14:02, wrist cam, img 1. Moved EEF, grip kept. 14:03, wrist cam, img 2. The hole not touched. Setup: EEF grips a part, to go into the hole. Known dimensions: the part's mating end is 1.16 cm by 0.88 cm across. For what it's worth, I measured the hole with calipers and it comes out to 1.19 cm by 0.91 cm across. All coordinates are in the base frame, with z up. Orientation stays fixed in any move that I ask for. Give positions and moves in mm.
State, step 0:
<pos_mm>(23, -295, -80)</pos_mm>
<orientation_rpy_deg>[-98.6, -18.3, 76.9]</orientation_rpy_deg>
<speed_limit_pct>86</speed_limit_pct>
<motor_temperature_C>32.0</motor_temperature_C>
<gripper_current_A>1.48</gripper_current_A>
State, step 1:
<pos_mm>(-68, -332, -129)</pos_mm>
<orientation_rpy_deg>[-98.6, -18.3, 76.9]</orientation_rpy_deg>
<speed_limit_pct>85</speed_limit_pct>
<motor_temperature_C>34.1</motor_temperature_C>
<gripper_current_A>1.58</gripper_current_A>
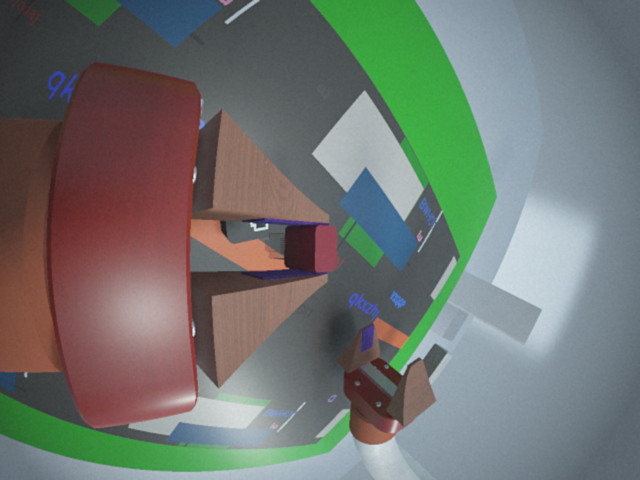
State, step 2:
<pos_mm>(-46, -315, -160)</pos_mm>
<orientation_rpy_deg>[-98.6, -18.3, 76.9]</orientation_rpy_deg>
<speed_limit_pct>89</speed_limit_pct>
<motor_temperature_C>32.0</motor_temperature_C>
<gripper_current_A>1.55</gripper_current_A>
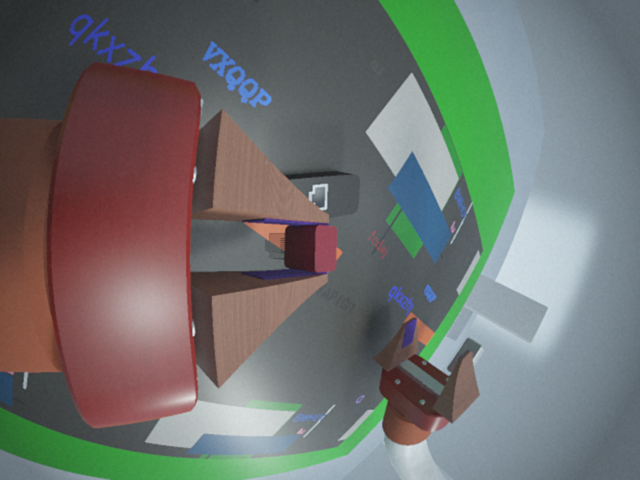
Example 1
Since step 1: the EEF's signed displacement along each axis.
(22, 17, -31)

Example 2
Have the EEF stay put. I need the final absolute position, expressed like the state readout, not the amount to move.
(-46, -315, -160)
